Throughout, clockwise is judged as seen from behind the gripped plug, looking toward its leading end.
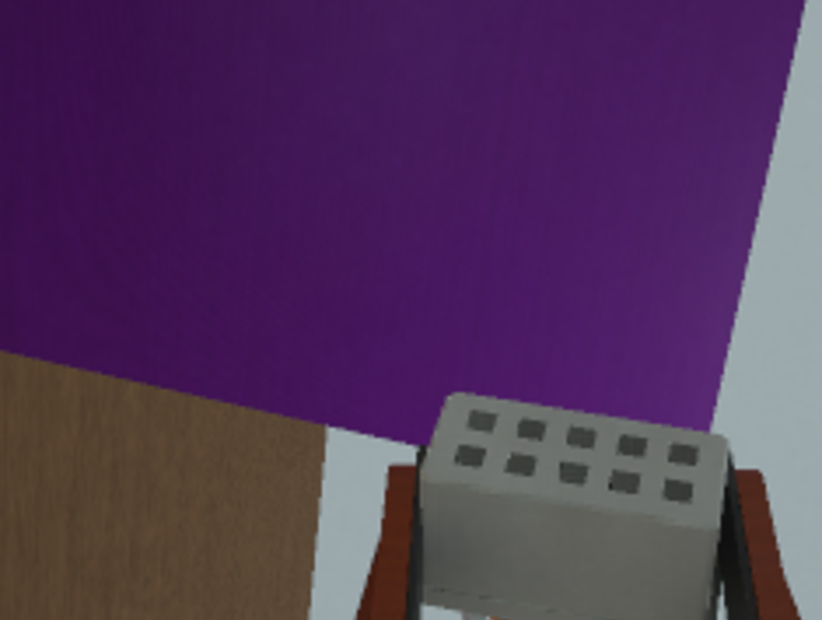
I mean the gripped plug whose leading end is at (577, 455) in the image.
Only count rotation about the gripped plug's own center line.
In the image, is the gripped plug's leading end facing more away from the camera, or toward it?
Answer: Toward
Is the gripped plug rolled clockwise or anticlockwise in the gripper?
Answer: Anticlockwise
